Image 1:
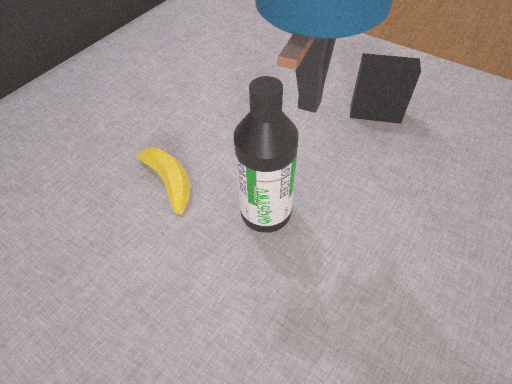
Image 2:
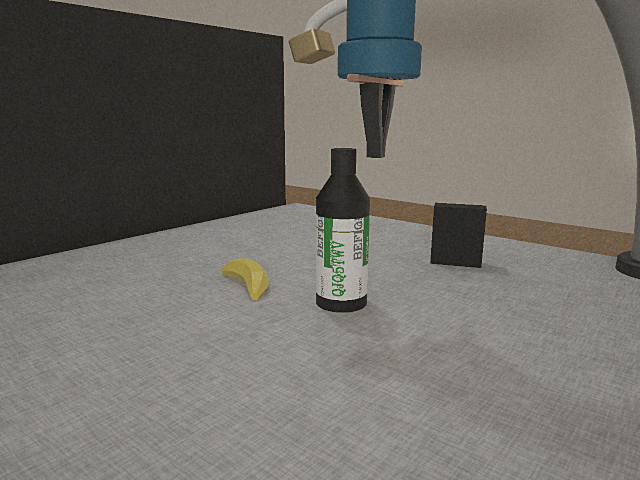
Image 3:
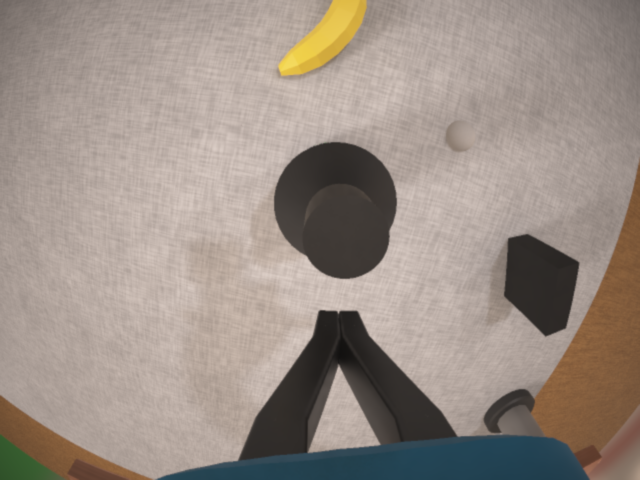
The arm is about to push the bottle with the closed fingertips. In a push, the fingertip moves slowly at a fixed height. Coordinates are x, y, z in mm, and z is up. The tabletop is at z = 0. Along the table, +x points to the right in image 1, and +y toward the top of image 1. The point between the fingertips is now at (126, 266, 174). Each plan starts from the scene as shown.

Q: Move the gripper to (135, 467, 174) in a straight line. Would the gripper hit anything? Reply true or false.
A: false

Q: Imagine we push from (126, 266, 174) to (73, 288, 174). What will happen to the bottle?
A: It starts to tip over.
